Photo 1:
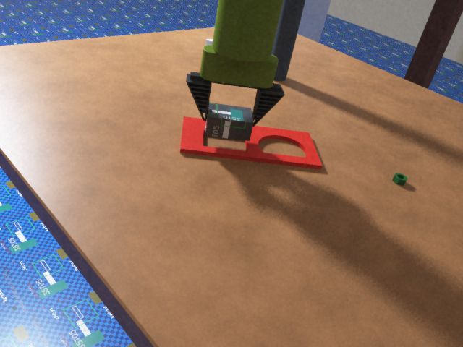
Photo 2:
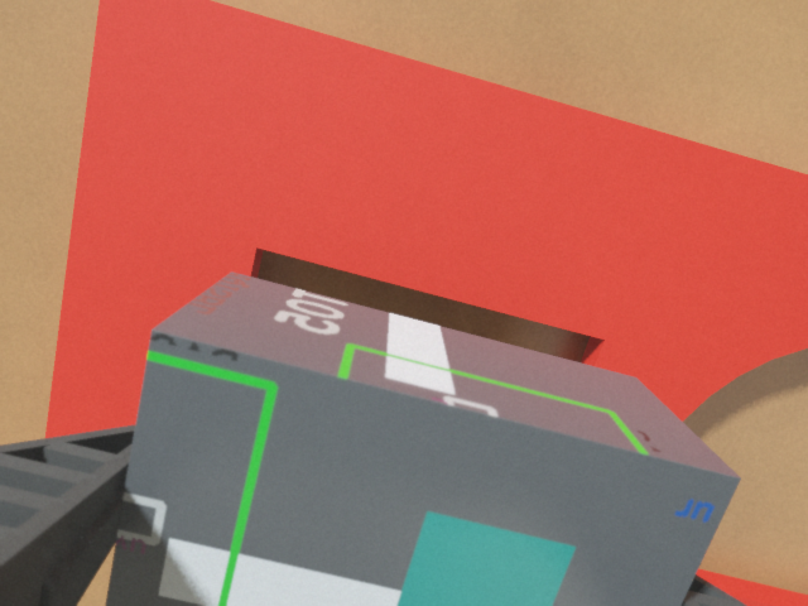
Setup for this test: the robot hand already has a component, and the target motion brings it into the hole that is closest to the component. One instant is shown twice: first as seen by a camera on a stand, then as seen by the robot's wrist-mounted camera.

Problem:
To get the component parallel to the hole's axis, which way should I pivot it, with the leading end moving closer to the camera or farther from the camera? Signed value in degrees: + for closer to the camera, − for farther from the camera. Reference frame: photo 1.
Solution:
0
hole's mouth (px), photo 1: (225, 140)
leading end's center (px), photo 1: (226, 130)
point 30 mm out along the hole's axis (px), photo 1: (228, 120)
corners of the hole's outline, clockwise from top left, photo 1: (203, 129), (245, 135), (247, 151), (203, 145)
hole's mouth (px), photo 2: (398, 414)
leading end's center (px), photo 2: (398, 460)
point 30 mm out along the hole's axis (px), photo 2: (398, 518)
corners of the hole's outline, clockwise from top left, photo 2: (256, 247), (604, 339), (521, 557), (207, 483)
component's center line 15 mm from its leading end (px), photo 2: (397, 522)
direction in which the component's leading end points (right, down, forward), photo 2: [0.00, -0.26, 0.96]
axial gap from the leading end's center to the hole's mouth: 1.5 cm
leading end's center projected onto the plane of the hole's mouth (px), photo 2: (398, 415)
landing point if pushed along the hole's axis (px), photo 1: (225, 140)
